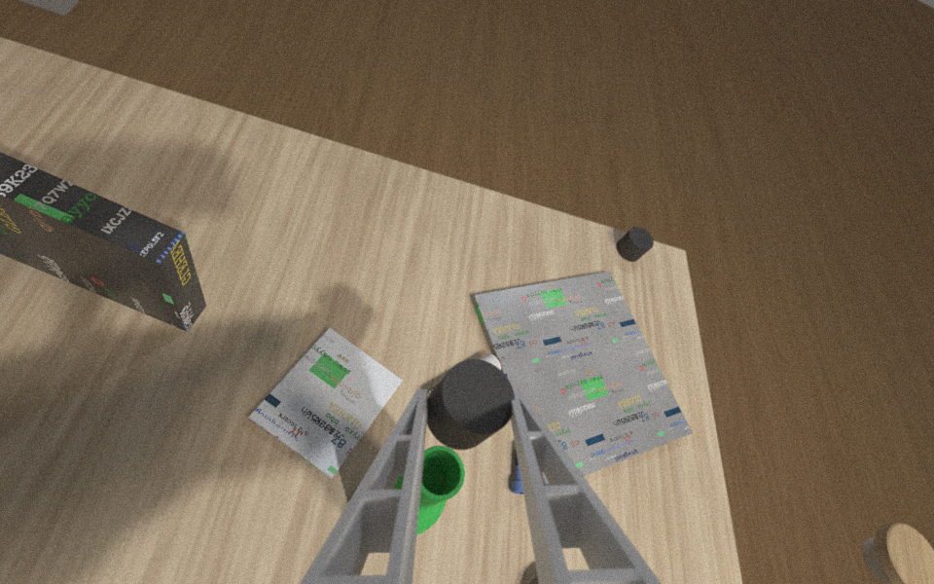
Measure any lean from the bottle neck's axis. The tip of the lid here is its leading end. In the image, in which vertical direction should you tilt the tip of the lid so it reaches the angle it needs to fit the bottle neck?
Up
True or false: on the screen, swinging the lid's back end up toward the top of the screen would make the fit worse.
True
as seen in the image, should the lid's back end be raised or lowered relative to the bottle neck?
it should be lowered.
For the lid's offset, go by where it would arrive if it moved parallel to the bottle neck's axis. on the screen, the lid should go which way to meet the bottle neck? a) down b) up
a
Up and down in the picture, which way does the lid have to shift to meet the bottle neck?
Down
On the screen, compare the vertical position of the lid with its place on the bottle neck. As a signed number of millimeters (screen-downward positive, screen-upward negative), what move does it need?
+14.6 mm
